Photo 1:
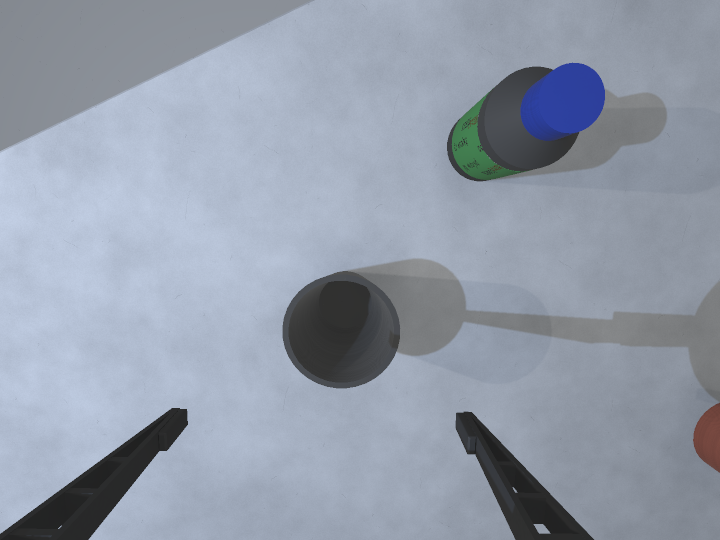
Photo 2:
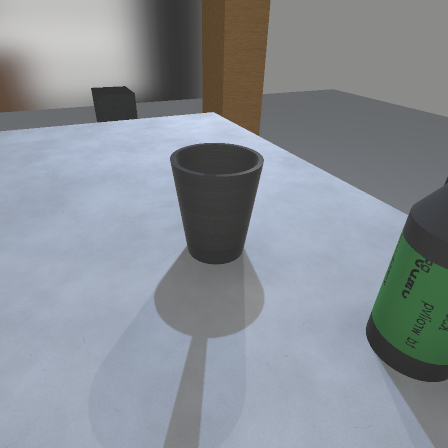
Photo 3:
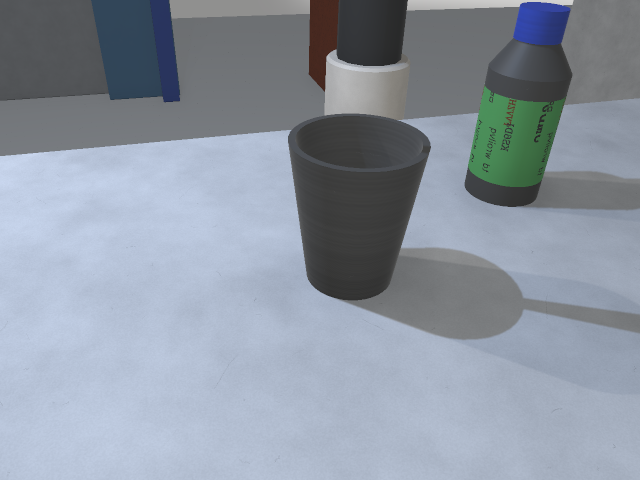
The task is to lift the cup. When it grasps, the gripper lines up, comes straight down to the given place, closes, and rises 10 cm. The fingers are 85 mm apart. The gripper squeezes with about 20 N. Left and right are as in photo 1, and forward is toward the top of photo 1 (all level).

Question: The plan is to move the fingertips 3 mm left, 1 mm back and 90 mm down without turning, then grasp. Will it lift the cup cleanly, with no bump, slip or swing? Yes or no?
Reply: No

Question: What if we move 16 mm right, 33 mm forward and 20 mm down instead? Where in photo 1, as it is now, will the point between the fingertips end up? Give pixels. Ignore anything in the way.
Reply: [371, 303]

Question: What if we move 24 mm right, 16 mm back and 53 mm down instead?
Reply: [384, 390]
